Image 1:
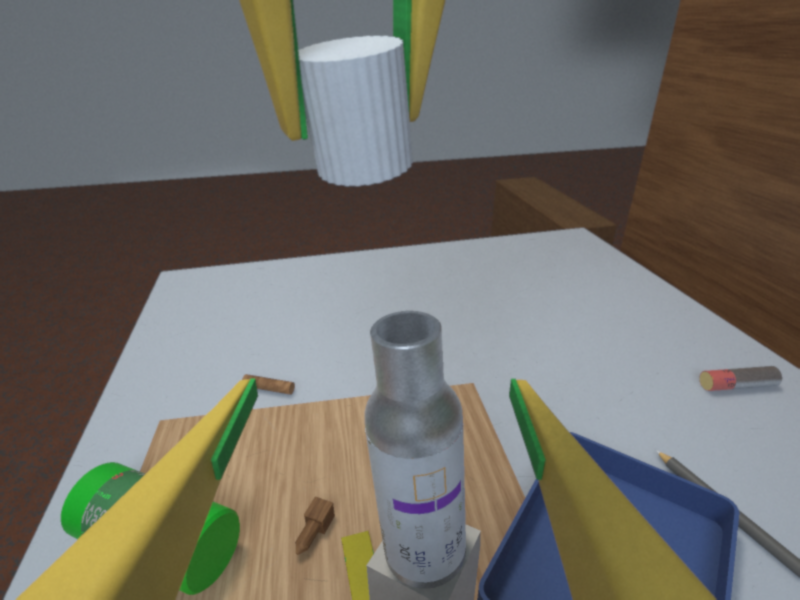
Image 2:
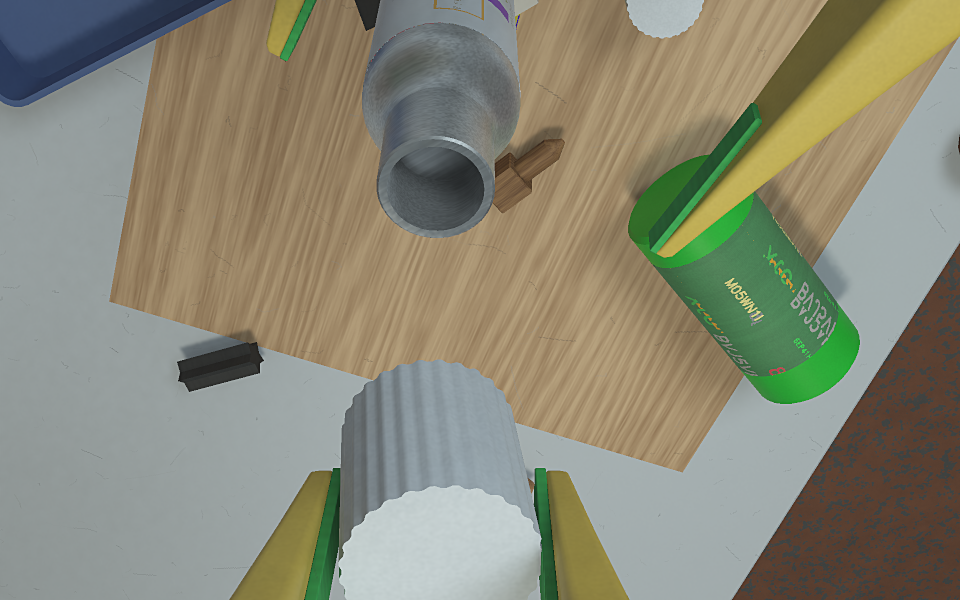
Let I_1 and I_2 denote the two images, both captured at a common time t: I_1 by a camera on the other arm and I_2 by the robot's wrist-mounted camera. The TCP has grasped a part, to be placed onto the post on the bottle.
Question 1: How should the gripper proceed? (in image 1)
Swing the part's back end 10 degrees to the far side, pivoting on its leading end. Move the part 6.5 mm right and 14.0 mm to the near side. Then guide it straight on.
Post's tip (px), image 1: [405, 327]
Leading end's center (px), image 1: [365, 164]
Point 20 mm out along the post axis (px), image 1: [399, 263]
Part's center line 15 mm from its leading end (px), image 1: [356, 107]
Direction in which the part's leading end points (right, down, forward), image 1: [0.10, 0.78, 0.62]
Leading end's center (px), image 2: [428, 433]
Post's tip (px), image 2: [435, 189]
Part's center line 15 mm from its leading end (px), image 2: [435, 498]
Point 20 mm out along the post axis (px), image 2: [431, 256]
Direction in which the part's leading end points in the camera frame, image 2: [-0.10, -0.48, 0.87]
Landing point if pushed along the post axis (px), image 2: [438, 263]
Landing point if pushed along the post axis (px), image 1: [381, 306]
